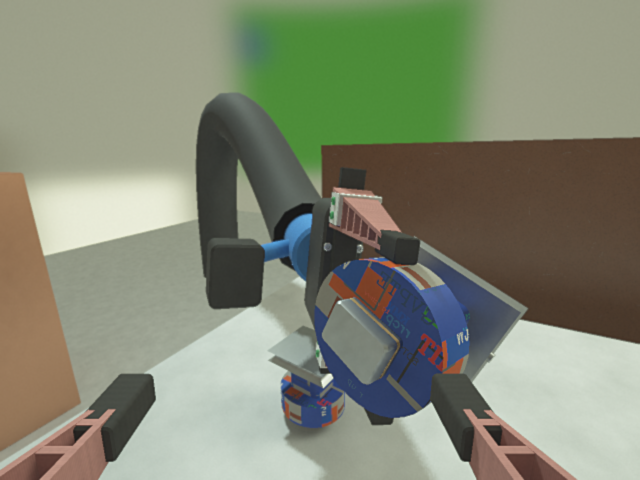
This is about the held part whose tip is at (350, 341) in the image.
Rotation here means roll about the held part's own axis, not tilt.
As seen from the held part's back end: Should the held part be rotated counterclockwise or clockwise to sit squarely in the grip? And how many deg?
20° clockwise
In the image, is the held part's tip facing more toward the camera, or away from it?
Toward
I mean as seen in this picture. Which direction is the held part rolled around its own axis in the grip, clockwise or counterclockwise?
Clockwise
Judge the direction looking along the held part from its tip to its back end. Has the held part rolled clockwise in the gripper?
Yes
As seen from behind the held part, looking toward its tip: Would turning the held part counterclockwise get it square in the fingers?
No
